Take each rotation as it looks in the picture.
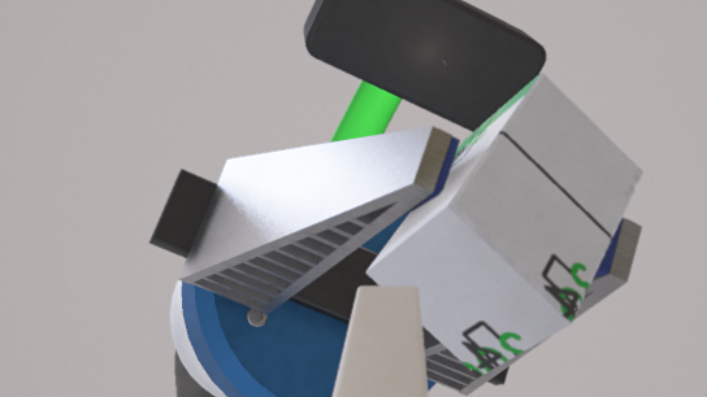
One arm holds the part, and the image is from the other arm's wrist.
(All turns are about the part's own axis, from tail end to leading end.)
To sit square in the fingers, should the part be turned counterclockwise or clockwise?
counterclockwise

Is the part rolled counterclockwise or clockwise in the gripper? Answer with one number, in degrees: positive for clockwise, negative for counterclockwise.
20
